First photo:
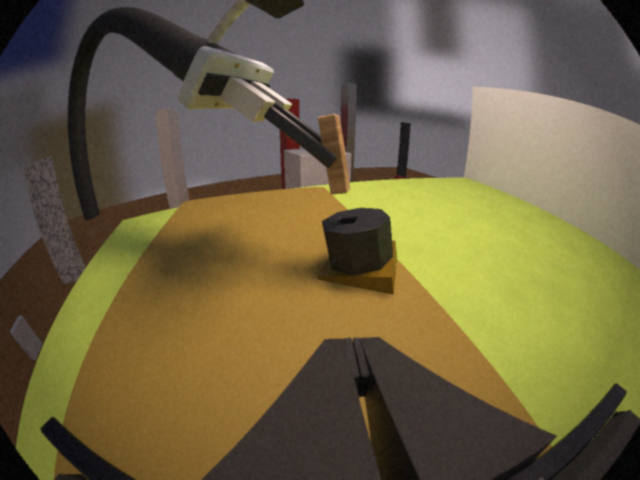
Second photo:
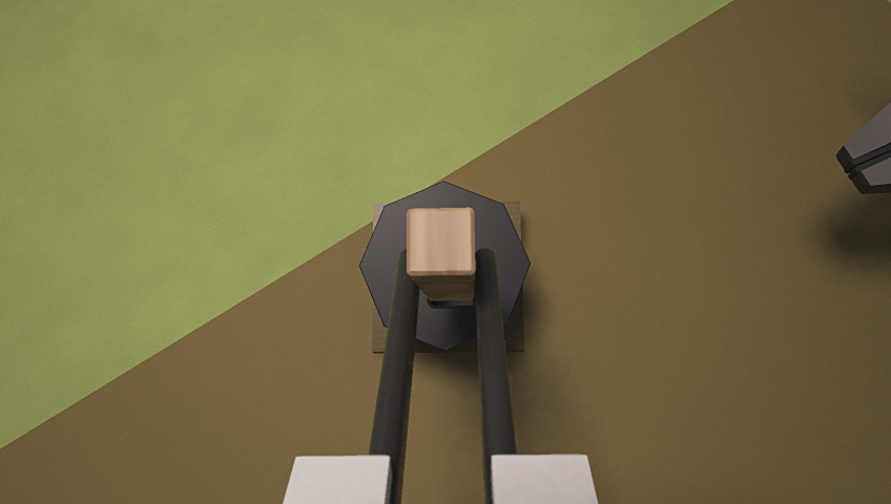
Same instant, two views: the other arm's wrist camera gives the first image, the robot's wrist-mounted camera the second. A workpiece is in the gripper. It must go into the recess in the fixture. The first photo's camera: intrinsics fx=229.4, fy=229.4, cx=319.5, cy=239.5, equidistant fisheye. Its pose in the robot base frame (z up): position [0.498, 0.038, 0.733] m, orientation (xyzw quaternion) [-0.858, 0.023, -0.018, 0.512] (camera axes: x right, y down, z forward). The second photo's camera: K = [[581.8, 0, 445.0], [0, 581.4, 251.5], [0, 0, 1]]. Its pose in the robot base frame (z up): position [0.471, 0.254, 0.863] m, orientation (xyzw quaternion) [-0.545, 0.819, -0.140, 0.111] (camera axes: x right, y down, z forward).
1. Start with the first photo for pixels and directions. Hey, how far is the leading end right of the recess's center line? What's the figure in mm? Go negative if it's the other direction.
-0.6

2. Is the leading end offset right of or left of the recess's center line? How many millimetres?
0.6 mm left

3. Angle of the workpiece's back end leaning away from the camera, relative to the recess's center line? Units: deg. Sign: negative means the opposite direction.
0

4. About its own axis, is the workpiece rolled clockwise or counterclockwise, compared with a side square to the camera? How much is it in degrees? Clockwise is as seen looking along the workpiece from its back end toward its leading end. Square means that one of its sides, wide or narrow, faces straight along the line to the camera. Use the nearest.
Hard to tell from this view: probably between 33 deg clockwise and 6 deg clockwise. I'd look again from closer, or from another side.

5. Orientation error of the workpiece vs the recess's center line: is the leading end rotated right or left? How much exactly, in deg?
2 deg left

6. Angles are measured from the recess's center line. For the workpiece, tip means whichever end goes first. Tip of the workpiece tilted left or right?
Left

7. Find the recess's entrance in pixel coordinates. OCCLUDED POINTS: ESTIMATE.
[346, 220]

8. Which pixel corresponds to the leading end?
[340, 192]

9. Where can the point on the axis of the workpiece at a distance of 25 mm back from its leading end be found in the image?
[336, 164]

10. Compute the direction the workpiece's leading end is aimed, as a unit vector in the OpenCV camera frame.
[0.17, 0.90, 0.40]

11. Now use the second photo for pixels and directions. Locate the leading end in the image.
[450, 278]

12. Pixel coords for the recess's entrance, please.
[452, 283]

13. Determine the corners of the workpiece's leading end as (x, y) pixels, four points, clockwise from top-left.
[430, 258], [470, 258], [470, 297], [430, 298]

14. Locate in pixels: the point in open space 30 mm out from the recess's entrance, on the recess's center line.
[450, 275]

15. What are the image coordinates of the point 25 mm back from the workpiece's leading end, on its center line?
[447, 267]

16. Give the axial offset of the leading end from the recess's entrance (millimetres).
27.3

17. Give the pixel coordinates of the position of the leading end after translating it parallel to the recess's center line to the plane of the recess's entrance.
[451, 284]

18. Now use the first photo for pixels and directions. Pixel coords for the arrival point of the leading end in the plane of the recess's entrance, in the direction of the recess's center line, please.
[345, 220]
